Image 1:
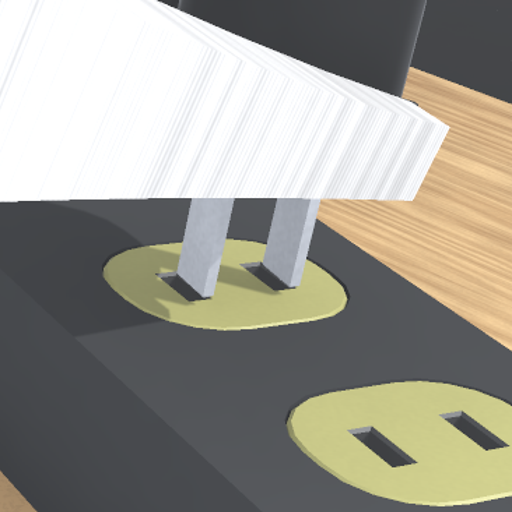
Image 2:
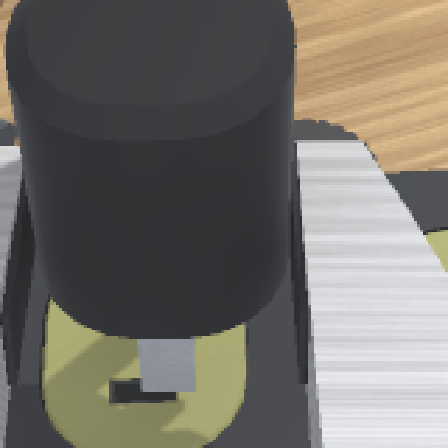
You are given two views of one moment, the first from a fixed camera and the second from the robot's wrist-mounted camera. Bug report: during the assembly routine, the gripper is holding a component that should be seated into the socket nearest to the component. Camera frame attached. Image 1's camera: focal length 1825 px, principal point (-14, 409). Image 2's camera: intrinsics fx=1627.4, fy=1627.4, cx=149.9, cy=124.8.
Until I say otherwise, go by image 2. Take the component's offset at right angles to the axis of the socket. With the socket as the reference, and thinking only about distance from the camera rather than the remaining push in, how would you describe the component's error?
Closer to the camera than the target
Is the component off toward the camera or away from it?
toward
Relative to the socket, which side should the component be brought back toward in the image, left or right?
Left
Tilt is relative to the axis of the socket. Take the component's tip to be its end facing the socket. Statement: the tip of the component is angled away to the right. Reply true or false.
false
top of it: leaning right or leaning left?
right
